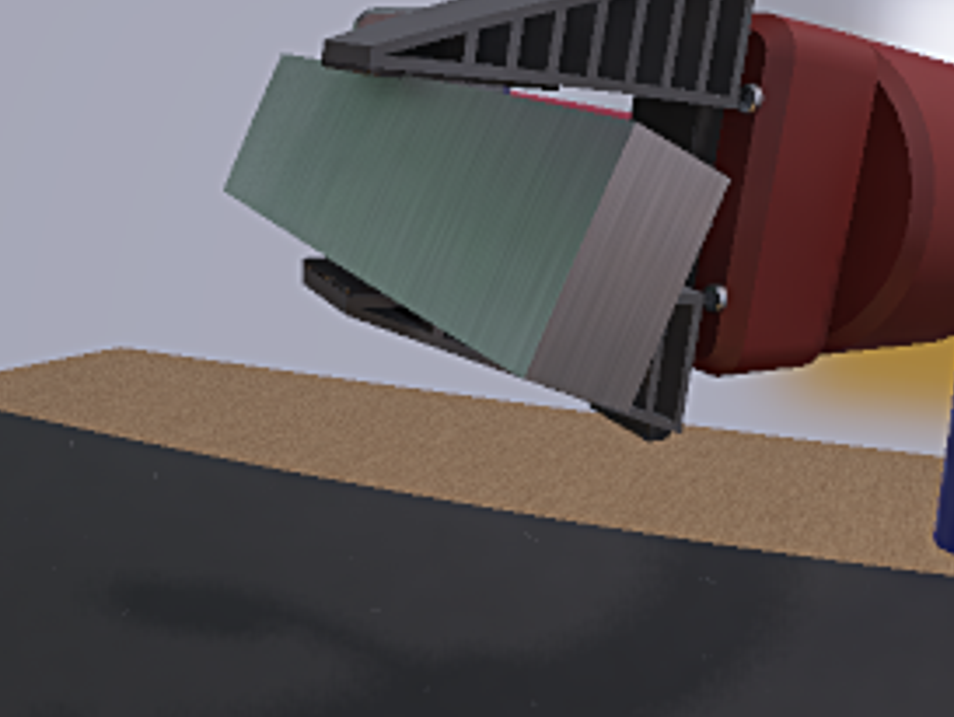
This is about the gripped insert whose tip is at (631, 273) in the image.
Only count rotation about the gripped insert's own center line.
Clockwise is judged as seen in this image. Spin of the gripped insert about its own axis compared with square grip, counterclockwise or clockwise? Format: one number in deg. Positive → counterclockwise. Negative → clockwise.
-20

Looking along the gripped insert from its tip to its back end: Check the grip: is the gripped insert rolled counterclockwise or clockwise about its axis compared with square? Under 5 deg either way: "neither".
Clockwise
